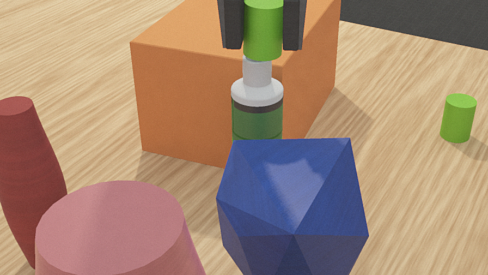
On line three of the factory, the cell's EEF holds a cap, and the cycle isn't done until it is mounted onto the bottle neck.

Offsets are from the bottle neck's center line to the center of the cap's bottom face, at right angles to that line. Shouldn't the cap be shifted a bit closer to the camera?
No
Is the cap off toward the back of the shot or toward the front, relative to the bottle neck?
Toward the front
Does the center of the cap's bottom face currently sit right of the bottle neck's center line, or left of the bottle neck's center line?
right
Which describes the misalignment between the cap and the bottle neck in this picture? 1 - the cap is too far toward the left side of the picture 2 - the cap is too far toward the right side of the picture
2
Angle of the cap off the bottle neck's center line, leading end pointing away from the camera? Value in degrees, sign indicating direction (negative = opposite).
0
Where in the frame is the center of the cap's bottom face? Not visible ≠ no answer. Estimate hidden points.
[262, 53]
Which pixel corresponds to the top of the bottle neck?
[257, 56]
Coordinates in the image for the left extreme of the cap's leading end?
[242, 52]
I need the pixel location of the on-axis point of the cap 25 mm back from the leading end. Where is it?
[264, 4]
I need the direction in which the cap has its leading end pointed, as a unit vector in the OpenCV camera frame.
[-0.03, 0.84, 0.53]
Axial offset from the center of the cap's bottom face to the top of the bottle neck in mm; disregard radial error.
4.0 mm
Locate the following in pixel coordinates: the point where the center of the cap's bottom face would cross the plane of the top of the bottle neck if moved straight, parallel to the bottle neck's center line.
[262, 60]
